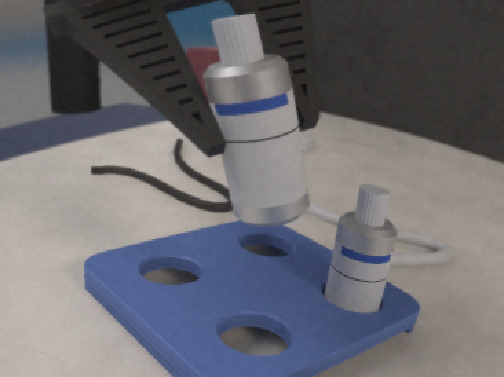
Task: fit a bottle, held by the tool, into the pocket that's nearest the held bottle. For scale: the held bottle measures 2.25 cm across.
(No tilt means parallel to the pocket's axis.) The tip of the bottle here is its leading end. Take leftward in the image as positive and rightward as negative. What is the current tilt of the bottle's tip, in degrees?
-14°
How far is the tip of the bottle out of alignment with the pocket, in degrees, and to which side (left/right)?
14 degrees, right
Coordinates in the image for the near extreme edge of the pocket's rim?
[252, 353]
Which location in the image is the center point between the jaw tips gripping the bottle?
[264, 136]
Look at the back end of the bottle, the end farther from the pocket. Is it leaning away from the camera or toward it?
Toward it
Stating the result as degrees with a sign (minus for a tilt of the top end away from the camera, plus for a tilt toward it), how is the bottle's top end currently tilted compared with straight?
+5°
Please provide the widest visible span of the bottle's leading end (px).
62
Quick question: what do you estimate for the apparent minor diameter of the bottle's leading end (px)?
26
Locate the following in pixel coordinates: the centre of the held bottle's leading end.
[272, 212]
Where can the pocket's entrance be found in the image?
[255, 331]
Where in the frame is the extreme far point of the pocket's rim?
[258, 312]
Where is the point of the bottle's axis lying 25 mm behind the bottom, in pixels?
[258, 131]
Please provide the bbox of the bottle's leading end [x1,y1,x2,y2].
[241, 200, 303, 226]
